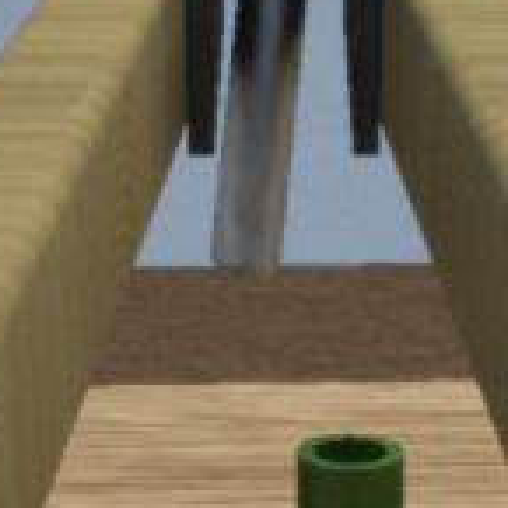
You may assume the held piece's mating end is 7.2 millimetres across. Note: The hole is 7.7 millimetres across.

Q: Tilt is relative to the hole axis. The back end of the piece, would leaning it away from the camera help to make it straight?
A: No
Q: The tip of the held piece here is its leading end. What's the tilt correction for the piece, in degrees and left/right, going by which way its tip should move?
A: 6° right
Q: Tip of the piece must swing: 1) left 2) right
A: 2
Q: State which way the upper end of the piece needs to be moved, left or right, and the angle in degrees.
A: Left, 6 degrees
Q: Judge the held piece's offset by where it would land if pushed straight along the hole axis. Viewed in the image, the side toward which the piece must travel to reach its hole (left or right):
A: Right
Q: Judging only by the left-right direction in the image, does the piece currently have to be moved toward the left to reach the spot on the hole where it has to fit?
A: No
